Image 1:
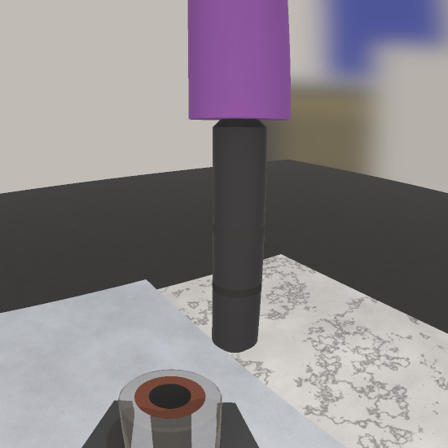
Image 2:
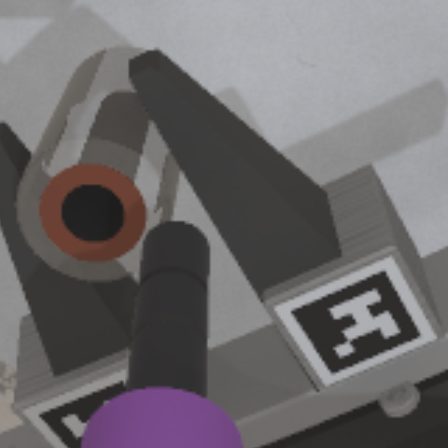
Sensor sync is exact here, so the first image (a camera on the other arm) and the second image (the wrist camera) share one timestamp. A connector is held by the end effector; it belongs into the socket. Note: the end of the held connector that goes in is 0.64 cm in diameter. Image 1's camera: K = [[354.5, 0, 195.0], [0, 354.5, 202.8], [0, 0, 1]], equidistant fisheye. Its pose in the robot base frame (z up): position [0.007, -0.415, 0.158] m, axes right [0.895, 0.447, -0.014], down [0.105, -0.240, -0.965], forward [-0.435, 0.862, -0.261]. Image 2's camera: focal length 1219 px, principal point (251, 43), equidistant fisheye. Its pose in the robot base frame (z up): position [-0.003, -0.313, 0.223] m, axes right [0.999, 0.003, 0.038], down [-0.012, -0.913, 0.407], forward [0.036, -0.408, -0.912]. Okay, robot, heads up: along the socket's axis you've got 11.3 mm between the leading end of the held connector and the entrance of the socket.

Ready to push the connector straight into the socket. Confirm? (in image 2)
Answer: Not yet. Swing the connector's tail end 3° to the left and 4° nearer to the camera, pivoting on its leading end. Shift the connector 8.8 mm to the left and 4.4 mm further from the camera. Then guide it straight in.
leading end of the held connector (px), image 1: (234, 343)
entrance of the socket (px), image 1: (169, 395)
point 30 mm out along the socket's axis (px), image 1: (164, 208)
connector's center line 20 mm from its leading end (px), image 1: (239, 203)
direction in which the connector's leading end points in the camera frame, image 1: [0.01, 0.98, 0.21]
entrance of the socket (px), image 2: (92, 213)
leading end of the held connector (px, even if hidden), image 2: (176, 244)
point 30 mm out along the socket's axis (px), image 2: (45, 363)
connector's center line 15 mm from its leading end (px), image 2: (170, 335)
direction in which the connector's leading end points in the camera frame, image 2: [-0.02, -0.36, 0.93]
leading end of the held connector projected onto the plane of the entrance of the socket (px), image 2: (183, 196)
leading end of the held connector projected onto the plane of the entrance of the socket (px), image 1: (231, 404)
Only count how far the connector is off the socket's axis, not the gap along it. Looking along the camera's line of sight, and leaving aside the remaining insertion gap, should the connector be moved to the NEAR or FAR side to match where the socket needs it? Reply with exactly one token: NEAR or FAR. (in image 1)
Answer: FAR
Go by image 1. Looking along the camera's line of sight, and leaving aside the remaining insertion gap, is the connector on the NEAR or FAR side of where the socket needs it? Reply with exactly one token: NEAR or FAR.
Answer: NEAR
